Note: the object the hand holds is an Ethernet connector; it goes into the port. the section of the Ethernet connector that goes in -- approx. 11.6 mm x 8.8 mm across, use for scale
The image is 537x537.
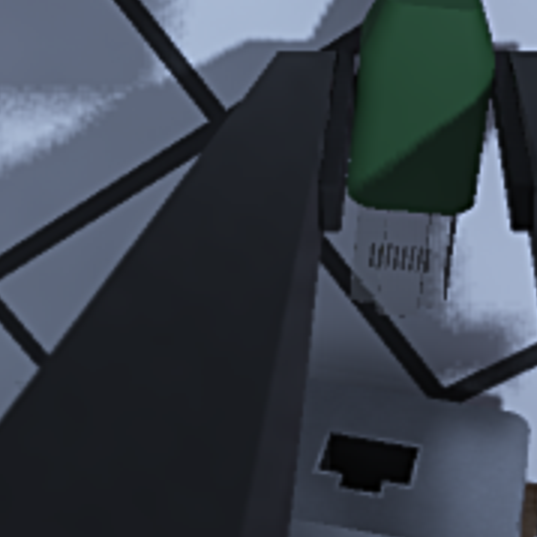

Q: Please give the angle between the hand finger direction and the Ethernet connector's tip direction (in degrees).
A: 89
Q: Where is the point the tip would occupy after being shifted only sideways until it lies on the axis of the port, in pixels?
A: [374, 300]
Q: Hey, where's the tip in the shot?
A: [397, 288]
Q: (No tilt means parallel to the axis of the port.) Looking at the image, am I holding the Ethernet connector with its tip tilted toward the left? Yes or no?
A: Yes
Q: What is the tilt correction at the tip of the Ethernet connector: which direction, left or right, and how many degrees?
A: Right, 4°
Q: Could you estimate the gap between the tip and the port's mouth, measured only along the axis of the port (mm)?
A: 24.0
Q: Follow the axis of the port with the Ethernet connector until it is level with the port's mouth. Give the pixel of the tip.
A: [391, 445]
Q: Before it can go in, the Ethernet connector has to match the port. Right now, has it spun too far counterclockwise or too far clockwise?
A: counterclockwise
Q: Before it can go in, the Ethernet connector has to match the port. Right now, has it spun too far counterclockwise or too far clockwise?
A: counterclockwise
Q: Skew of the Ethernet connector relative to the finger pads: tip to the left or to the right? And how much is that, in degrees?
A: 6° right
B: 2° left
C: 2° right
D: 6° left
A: D
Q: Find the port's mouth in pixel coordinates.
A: [369, 458]
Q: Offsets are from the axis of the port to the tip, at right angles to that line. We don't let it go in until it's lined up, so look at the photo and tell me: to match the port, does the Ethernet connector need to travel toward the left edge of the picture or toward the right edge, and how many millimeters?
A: Toward the left edge, 2.8 mm
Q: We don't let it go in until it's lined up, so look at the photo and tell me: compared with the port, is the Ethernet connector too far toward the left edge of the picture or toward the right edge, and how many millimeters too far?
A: Toward the right edge, 2.8 mm
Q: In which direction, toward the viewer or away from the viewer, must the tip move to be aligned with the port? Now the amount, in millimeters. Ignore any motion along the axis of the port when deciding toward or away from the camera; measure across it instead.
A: 2.5 mm toward
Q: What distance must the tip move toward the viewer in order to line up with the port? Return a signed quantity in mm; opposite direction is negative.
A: +2.5
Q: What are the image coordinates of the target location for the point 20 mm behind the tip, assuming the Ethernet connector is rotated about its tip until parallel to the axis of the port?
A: [403, 144]
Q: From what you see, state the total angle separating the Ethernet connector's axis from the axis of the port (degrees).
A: 4
